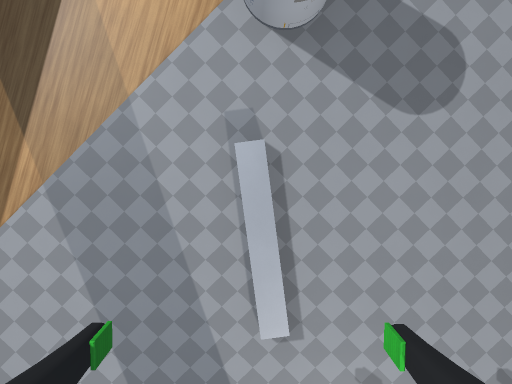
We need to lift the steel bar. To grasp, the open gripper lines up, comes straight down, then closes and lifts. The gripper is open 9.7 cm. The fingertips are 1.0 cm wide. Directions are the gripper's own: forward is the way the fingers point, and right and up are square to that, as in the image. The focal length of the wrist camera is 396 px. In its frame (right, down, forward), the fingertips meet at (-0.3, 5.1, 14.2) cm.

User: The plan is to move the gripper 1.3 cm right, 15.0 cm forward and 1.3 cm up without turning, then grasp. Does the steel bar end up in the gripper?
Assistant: No.

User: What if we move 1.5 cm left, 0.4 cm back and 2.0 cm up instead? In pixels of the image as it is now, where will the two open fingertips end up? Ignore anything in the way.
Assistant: (63, 283) and (346, 285)

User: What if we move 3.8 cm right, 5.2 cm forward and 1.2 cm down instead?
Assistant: (227, 312) and (423, 313)

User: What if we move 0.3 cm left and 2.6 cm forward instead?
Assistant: (127, 307) and (356, 308)

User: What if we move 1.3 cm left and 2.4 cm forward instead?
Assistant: (100, 307) and (332, 308)

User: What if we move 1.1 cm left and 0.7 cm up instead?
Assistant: (80, 314) and (353, 316)
